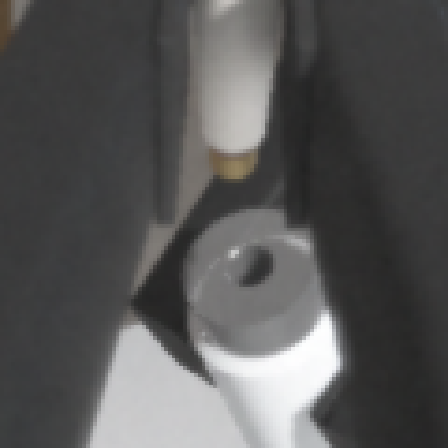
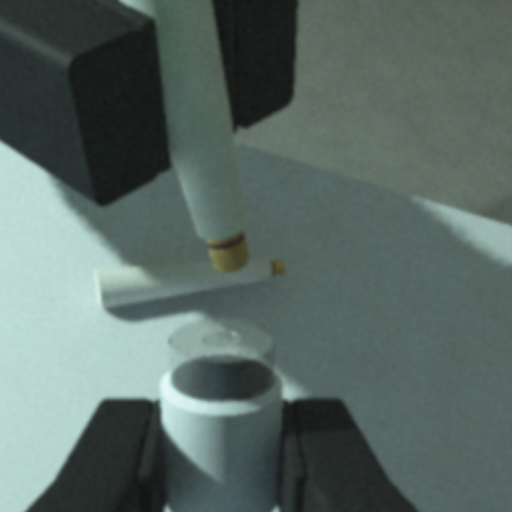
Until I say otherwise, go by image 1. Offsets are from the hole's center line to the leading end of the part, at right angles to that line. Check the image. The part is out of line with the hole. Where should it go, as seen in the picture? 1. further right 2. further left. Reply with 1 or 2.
2

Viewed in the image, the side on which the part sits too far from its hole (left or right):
Right

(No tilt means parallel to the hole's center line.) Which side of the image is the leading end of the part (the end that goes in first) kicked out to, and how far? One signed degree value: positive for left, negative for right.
16°

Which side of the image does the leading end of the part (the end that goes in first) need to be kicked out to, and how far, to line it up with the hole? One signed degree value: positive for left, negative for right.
-16°

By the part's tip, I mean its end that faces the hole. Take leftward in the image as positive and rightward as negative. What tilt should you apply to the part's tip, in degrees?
-16°

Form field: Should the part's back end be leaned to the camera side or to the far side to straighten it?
The back end should be leaned 6° to the far side.

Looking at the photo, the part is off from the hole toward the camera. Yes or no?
No

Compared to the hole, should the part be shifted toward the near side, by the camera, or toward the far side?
Toward the near side, 3.3 mm.
